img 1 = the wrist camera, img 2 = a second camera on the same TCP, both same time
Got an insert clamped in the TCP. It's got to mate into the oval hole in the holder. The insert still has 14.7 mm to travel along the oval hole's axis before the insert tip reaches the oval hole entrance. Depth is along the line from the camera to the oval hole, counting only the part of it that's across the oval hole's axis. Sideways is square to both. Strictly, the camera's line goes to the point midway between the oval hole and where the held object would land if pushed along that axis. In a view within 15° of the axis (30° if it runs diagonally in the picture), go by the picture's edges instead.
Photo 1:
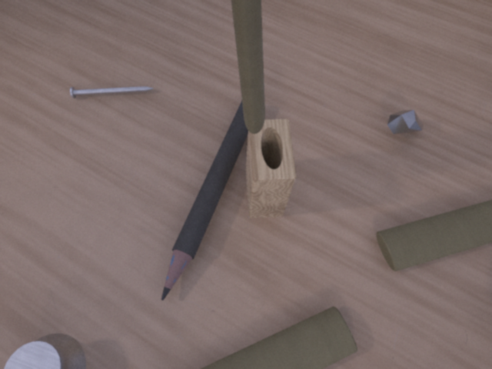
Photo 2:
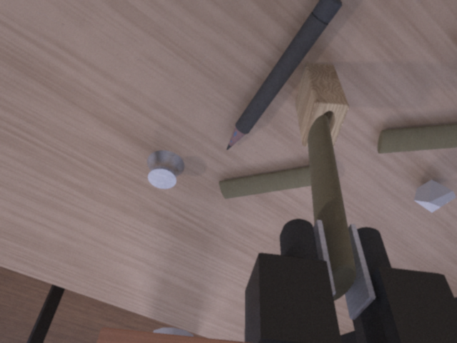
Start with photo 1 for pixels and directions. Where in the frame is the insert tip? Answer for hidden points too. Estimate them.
[254, 114]

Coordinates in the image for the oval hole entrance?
[271, 147]

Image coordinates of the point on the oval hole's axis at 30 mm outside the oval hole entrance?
[279, 104]

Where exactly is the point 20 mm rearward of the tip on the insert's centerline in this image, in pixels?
[251, 78]

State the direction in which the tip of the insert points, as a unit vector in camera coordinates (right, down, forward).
[0.08, 0.51, 0.86]

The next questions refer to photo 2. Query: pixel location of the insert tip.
[317, 131]

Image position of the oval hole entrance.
[324, 127]

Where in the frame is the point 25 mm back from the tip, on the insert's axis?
[321, 160]

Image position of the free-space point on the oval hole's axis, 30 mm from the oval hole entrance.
[334, 163]

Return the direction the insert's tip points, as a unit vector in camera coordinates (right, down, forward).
[0.15, -0.62, 0.77]

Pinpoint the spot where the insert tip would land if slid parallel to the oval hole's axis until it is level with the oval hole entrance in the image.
[313, 115]

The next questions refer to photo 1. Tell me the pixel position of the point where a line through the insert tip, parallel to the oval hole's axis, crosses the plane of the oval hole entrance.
[252, 134]

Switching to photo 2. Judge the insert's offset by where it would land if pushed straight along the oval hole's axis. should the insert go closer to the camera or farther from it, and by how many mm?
farther from the camera, 9.9 mm

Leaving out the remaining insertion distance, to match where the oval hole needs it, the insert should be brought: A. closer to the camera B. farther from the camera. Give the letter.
B

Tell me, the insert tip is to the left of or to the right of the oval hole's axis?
left

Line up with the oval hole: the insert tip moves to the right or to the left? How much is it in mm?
right, 4.1 mm

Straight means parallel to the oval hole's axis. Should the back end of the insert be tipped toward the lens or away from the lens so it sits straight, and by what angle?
Away from the lens, 7°

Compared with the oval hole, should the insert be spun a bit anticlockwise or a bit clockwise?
anticlockwise

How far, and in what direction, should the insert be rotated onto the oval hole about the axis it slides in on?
3 degrees counterclockwise

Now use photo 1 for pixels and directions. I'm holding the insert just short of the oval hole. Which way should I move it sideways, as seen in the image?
Right.

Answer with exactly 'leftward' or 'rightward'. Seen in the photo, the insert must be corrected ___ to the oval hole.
rightward
